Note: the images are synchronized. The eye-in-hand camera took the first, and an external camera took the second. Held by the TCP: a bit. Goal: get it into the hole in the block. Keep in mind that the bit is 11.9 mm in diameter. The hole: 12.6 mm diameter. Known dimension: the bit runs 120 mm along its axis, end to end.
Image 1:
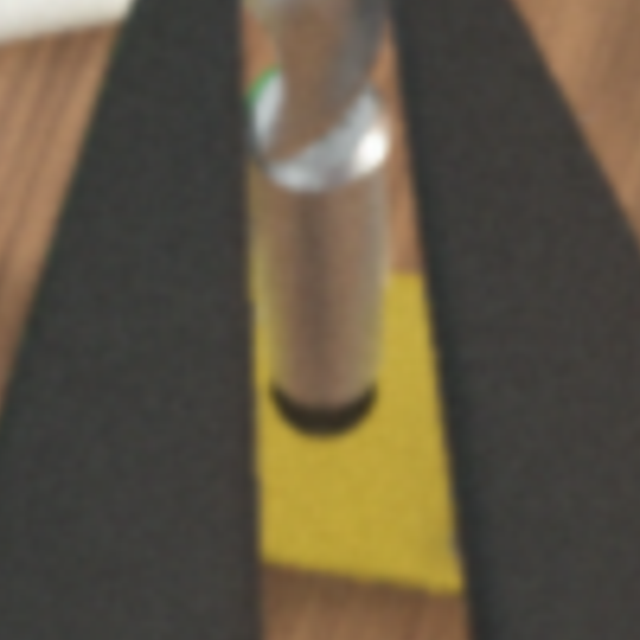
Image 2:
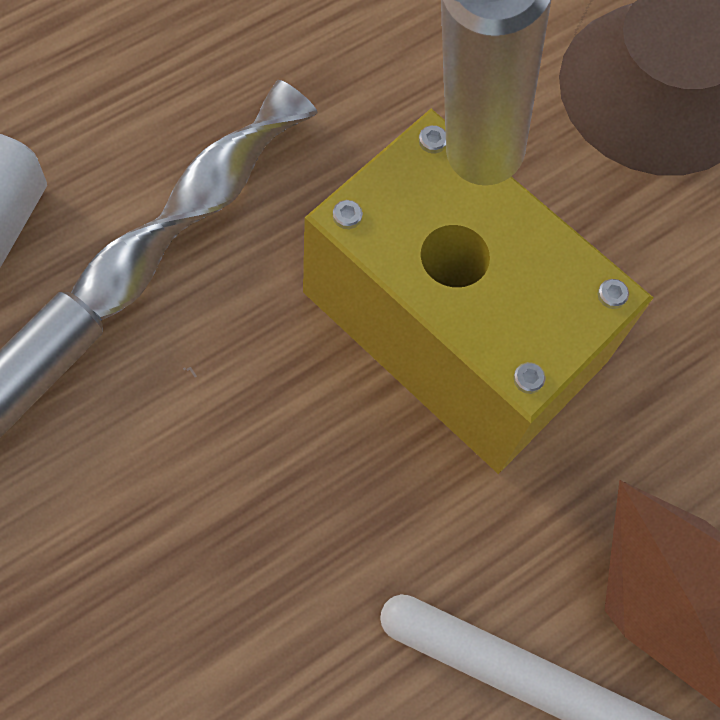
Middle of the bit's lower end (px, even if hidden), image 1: (323, 353)
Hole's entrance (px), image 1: (323, 383)
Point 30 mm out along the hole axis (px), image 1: (321, 358)
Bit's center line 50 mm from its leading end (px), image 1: (315, 136)
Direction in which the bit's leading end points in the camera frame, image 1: [0.06, 0.53, 0.85]
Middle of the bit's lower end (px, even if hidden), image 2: (485, 149)
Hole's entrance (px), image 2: (455, 255)
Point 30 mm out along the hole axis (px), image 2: (480, 170)
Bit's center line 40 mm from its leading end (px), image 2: (493, 34)
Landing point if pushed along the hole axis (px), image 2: (454, 255)
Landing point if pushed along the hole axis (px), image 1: (325, 383)
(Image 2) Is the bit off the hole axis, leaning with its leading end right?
Yes
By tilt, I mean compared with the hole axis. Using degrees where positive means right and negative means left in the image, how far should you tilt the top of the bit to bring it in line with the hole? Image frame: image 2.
4°
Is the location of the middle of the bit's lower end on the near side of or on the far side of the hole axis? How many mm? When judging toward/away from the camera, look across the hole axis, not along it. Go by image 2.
Far side, 0.1 mm
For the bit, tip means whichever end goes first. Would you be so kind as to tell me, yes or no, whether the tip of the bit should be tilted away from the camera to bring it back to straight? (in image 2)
No
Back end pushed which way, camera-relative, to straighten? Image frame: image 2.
Away from the camera.
